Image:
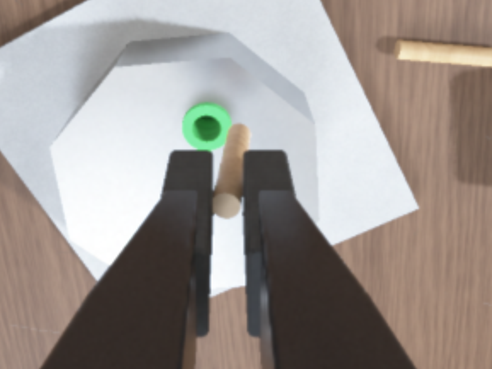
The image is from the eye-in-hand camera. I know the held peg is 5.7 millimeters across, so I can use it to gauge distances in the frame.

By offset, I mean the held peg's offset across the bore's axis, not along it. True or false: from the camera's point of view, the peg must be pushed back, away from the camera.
True
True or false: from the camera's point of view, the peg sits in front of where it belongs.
True
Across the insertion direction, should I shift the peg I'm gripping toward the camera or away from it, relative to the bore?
I should shift it away from the camera.
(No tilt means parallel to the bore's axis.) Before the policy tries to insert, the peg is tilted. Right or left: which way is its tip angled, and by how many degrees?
Right, 6 degrees
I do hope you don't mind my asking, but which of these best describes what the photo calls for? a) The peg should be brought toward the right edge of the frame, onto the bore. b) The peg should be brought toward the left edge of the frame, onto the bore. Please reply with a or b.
b
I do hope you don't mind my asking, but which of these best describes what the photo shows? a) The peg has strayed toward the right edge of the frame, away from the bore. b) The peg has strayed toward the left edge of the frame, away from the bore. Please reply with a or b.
a
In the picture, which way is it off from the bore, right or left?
right
